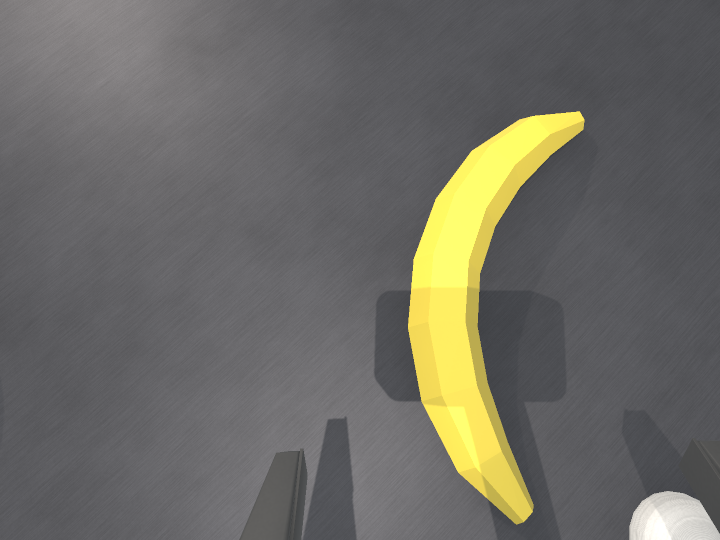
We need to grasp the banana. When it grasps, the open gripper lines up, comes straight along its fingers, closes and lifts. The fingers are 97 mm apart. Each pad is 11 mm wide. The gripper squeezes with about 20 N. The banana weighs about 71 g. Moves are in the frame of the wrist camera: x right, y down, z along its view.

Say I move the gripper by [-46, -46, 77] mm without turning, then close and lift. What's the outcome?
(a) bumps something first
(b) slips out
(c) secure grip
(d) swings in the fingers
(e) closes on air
a

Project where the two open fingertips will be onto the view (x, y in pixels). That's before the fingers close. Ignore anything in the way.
[215, 279] and [450, 271]

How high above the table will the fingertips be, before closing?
14 mm
